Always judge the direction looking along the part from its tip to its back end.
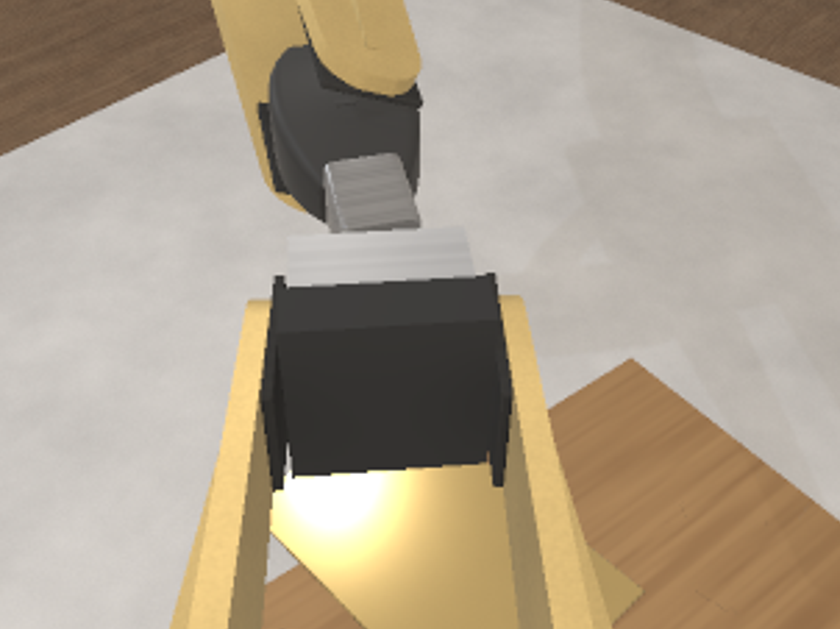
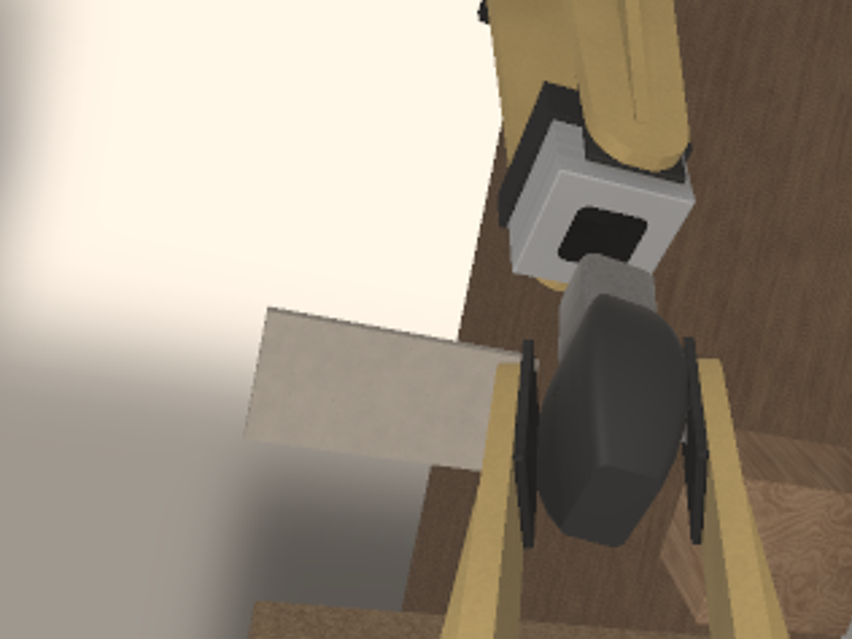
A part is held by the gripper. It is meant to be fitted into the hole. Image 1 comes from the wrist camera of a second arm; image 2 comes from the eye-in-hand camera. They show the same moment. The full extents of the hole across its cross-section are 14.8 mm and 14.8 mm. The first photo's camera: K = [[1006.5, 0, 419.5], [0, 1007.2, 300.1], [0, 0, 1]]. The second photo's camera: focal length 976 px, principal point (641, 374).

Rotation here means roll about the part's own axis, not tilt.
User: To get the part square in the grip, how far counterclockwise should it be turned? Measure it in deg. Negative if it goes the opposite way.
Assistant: -24
